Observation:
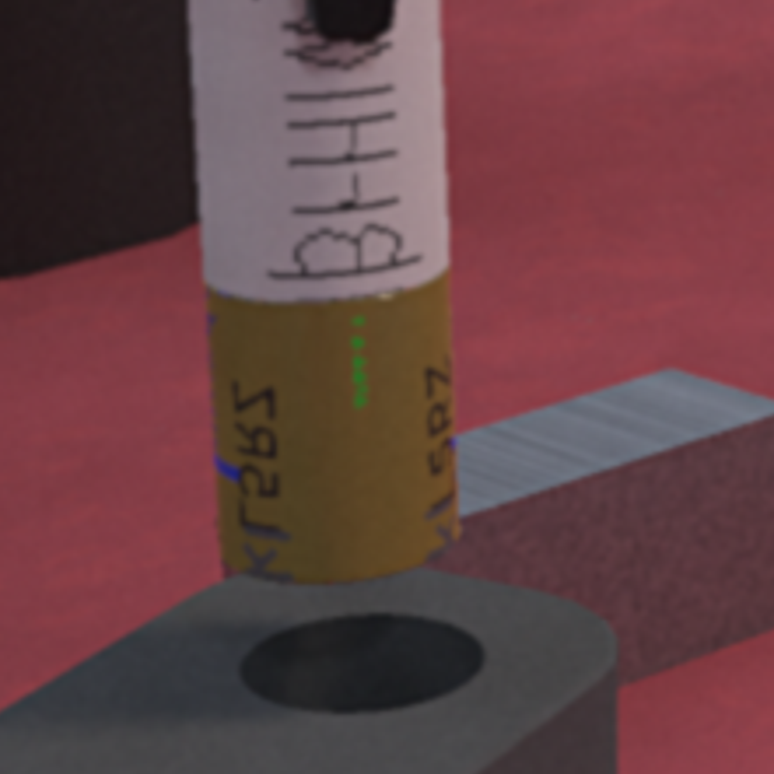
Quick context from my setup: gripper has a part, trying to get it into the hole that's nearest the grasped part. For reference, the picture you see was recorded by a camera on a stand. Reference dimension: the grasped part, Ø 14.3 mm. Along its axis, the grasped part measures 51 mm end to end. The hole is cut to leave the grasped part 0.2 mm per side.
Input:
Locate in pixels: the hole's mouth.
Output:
[363, 662]
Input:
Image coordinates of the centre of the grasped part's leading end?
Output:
[340, 546]
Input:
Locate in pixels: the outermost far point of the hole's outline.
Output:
[362, 614]
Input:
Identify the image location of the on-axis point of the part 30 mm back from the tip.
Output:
[318, 77]
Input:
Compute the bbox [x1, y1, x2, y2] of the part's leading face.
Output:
[219, 505, 459, 588]
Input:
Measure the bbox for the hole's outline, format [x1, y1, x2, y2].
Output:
[239, 613, 484, 713]
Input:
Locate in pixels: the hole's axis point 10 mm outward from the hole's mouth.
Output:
[361, 514]
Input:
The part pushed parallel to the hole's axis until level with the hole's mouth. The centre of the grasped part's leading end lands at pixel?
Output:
[342, 665]
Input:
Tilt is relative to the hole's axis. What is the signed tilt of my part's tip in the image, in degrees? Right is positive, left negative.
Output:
2°
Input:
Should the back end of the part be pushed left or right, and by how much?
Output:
Right, 2°
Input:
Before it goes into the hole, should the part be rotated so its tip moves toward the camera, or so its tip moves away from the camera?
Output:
It should be rotated so its tip moves away from the camera.
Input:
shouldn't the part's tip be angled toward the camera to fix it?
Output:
no
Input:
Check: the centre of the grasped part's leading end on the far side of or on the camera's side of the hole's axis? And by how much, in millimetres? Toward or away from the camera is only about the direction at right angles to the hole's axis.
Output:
0 mm
